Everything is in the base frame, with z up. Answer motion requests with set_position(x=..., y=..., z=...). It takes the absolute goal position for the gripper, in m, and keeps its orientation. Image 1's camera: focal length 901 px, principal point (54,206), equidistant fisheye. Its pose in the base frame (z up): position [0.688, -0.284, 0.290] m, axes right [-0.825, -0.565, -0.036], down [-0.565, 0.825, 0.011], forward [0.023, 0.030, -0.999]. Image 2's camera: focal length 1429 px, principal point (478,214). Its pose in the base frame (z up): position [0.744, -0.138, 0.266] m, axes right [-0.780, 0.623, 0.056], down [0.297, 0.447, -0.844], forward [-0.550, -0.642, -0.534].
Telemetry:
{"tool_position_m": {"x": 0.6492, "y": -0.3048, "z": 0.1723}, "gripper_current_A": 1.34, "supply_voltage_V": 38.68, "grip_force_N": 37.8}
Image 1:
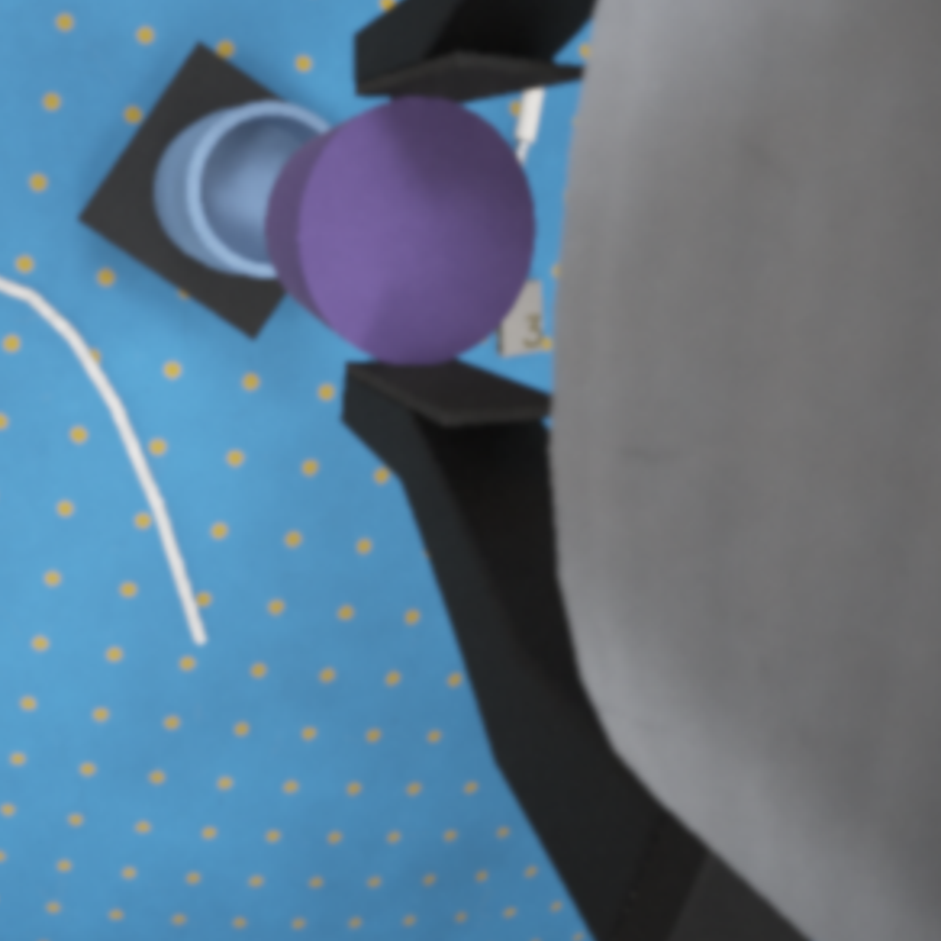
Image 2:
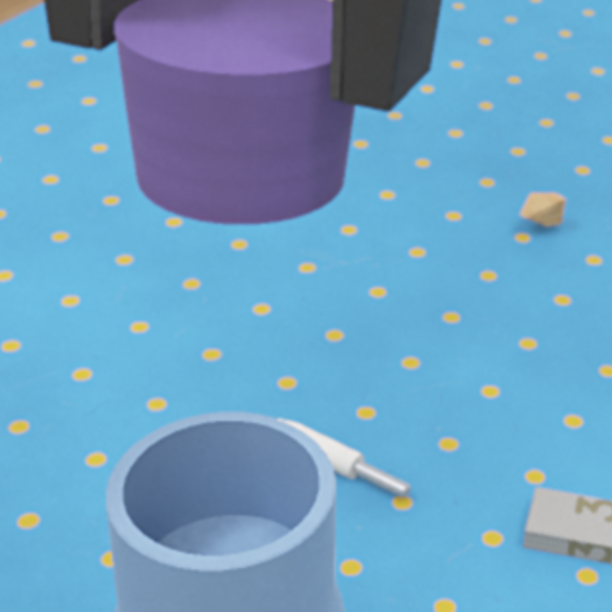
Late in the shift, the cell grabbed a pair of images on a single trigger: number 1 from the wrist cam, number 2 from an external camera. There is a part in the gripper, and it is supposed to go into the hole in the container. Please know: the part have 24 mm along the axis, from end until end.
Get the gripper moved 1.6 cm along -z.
set_position(x=0.6492, y=-0.3048, z=0.1563)
